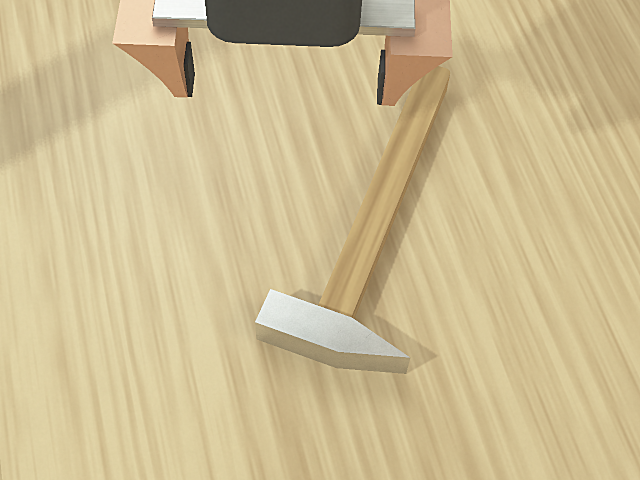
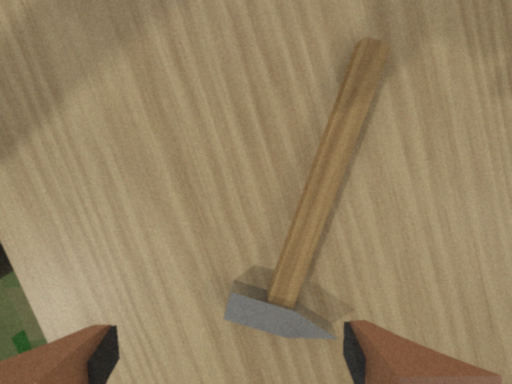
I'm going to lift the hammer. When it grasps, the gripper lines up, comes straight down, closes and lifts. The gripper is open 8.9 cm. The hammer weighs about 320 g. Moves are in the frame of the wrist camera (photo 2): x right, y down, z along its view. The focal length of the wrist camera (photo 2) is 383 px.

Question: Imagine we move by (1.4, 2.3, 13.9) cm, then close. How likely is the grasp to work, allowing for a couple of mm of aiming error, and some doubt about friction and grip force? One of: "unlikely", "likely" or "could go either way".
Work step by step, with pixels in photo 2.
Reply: Open fingertips: (202, 300) and (319, 299)
Their height above the table: 1.9 cm
Way in: clear.
The fingers overlap it by 0.4 cm from their tips.
They meet a corner or a slope.
That's too steep for friction to hold.
Answer: unlikely
